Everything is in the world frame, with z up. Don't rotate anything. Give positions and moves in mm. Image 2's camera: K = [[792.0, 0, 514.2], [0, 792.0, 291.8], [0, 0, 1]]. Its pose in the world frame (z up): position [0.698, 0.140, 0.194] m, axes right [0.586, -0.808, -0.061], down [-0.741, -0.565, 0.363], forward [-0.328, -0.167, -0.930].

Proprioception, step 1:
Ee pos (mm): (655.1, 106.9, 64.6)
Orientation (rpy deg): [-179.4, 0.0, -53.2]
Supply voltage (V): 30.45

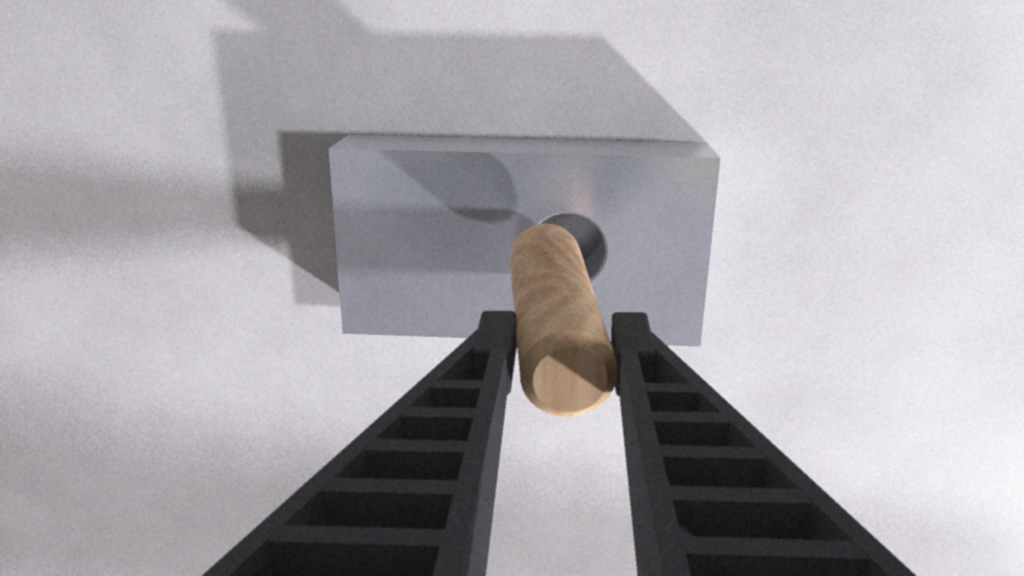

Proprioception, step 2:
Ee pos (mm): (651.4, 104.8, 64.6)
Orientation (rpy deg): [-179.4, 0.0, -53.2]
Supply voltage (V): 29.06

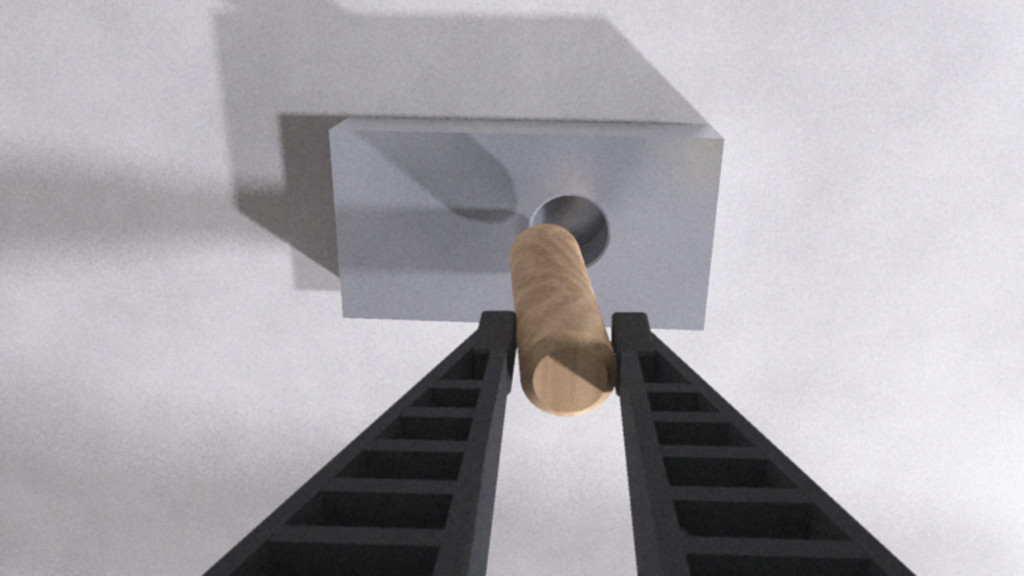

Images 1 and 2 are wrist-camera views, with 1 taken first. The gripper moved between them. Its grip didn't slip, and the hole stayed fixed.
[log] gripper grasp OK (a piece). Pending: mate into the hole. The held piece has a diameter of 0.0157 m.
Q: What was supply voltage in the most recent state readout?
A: 29.06 V
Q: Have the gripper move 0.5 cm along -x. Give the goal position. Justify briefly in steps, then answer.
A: Now at (651.4, 104.8, 64.6)
Move by (-5.0, 0.0, 0.0)
x: 651.4 - 5.0 = 646.4
y: 104.8 + 0.0 = 104.8
z: 64.6 + 0.0 = 64.6
So: (646.4, 104.8, 64.6)
